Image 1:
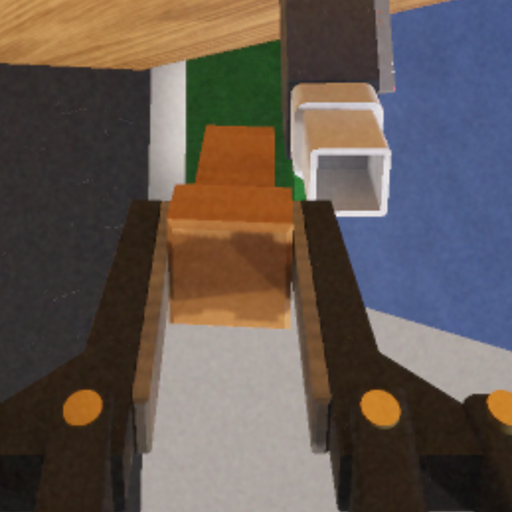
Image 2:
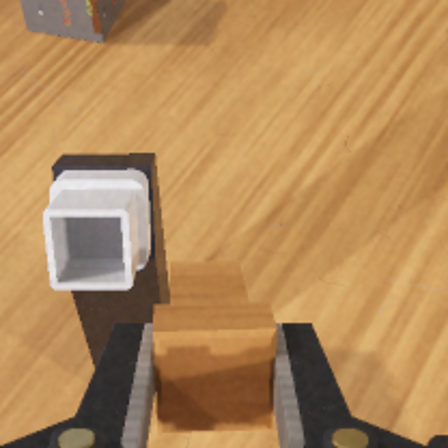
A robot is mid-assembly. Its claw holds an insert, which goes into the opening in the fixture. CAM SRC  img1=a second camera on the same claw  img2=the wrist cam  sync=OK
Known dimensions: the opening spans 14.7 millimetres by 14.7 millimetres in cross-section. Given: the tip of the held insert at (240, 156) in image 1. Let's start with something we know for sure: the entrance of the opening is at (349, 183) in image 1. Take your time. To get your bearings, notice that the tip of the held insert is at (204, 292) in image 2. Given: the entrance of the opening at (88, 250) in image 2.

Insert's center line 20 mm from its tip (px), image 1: (234, 214)
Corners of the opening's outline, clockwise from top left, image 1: (317, 154), (384, 154), (380, 210), (315, 211)
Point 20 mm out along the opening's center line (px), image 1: (366, 247)
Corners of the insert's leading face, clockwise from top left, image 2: (169, 262), (239, 260), (237, 322), (171, 324)
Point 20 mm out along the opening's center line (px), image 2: (71, 286)
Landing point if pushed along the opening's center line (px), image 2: (204, 288)
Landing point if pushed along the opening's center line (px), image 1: (239, 149)
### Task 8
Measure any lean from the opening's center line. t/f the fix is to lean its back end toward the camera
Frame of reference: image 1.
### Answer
false
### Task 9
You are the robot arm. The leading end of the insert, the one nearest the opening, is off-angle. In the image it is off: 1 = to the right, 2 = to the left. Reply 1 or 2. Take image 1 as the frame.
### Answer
1
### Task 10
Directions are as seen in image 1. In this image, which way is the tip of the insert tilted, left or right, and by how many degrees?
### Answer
Right, 3 degrees
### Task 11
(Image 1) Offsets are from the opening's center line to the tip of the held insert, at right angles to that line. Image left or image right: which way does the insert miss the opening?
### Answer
Image left
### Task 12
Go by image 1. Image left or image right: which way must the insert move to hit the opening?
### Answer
Image right
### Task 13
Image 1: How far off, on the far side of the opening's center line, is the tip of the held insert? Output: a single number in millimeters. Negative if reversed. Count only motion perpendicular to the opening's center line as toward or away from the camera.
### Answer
-12
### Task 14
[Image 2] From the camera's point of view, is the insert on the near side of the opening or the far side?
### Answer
The far side.
